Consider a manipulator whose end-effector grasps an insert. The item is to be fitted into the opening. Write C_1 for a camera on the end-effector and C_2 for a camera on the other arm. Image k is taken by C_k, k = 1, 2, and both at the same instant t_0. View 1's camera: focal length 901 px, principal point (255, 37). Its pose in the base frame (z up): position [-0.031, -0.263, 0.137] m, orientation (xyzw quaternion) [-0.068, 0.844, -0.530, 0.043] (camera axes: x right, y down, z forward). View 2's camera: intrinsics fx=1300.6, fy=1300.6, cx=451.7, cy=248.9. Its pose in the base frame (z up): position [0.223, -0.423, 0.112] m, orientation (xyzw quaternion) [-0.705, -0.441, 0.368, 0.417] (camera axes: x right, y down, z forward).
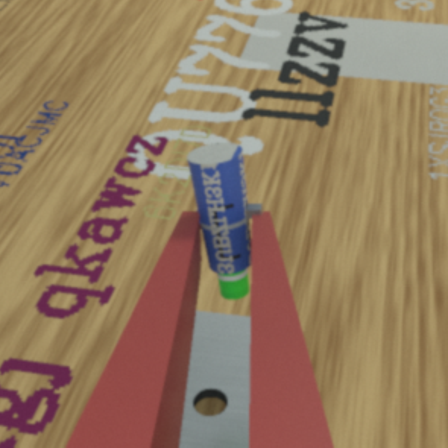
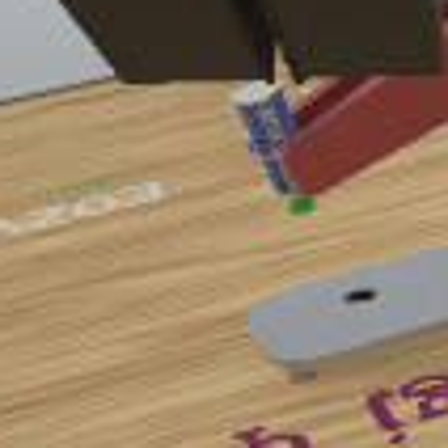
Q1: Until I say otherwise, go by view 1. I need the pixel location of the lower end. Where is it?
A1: (235, 292)

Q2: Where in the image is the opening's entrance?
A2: (210, 402)

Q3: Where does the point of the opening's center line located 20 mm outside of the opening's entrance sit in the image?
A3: (207, 315)

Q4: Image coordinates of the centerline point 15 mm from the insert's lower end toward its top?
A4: (223, 213)

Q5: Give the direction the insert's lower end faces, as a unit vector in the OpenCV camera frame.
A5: [0.13, 0.96, 0.24]

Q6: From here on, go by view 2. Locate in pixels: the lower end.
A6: (302, 207)

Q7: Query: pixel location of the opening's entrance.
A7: (359, 296)

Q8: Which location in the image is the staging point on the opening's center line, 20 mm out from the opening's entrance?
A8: (341, 201)

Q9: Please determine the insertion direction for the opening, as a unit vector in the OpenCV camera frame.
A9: [0.15, 0.91, 0.38]

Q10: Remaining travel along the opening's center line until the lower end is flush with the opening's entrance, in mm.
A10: 19.6 mm

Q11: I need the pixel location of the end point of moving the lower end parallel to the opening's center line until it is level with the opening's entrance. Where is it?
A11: (322, 299)

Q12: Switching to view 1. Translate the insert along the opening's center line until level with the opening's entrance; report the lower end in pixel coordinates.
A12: (236, 375)

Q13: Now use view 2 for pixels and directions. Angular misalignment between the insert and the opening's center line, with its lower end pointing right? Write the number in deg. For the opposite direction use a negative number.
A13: 8

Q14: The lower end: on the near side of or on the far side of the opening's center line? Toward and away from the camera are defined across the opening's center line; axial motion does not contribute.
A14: far side

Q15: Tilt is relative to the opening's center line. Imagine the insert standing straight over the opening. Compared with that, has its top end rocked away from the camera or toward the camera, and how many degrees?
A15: Toward the camera, 11 degrees.

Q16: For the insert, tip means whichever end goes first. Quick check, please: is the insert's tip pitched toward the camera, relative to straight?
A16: No
